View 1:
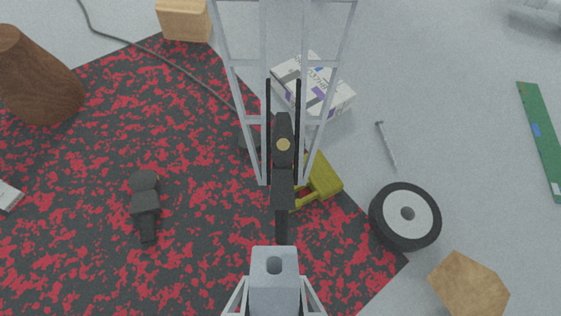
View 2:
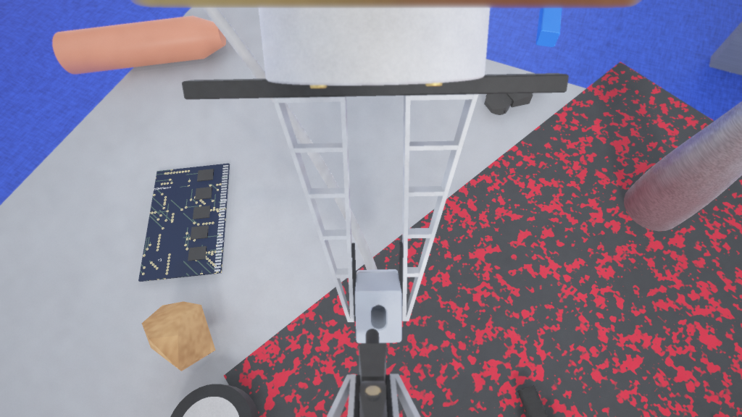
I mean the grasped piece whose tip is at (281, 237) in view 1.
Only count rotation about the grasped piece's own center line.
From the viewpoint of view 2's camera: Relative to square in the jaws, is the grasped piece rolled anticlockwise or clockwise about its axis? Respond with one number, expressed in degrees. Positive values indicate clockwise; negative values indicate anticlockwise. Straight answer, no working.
0
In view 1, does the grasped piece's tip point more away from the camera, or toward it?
Away
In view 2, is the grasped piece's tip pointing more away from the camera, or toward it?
Away
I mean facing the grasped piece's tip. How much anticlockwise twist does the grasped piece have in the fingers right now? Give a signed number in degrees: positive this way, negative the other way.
0
